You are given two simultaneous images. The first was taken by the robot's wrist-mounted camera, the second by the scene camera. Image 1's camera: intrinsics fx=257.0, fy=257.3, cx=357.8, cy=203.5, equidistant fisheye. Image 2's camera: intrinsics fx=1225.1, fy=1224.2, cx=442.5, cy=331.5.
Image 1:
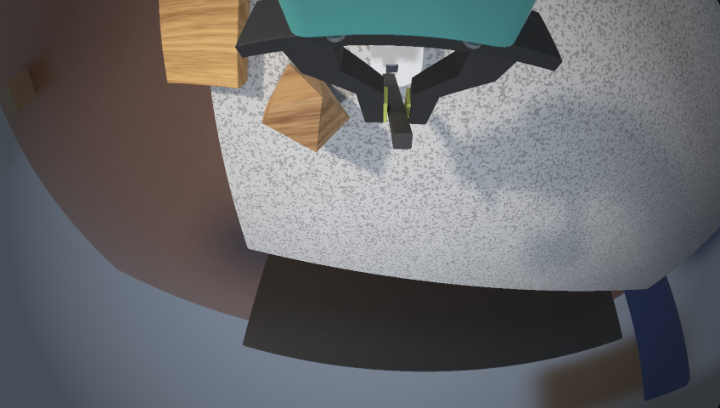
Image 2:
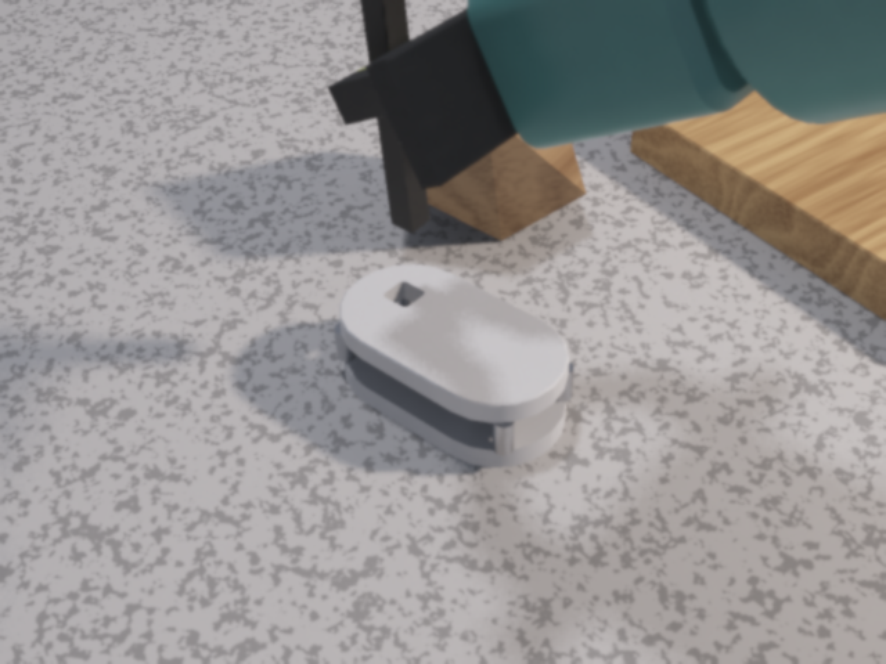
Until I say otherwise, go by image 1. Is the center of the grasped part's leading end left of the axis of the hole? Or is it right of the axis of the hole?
Left
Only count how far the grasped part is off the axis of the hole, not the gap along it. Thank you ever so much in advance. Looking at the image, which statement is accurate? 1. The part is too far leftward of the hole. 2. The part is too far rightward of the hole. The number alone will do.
1
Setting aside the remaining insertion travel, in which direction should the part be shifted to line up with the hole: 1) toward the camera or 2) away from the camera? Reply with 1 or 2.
2
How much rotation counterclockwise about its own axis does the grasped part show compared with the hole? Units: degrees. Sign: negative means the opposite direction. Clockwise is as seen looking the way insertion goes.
0
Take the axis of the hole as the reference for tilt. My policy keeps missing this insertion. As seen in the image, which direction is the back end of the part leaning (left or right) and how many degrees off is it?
Right, 5 degrees
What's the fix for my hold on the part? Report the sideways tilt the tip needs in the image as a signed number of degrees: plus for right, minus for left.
5°
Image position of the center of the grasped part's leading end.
(388, 78)
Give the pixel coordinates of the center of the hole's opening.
(392, 69)
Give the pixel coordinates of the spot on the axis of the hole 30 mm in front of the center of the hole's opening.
(393, 85)
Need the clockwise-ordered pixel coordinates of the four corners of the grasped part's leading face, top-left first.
(382, 73), (394, 73), (394, 84), (382, 84)
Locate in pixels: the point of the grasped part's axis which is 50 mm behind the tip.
(398, 120)
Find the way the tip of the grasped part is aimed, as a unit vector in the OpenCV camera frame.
[0.01, -0.75, 0.66]
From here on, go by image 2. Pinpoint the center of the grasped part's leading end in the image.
(410, 220)
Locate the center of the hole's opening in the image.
(404, 294)
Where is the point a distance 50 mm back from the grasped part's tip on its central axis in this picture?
(387, 39)
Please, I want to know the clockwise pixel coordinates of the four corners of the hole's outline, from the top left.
(381, 295), (403, 279), (427, 292), (405, 308)
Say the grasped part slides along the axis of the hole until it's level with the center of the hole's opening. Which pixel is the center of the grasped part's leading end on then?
(413, 290)
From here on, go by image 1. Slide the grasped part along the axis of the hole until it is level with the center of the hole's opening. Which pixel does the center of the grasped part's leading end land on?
(388, 67)
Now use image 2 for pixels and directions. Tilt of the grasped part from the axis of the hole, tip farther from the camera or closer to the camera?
Farther
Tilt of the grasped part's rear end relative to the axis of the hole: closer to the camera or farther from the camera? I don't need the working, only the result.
Closer
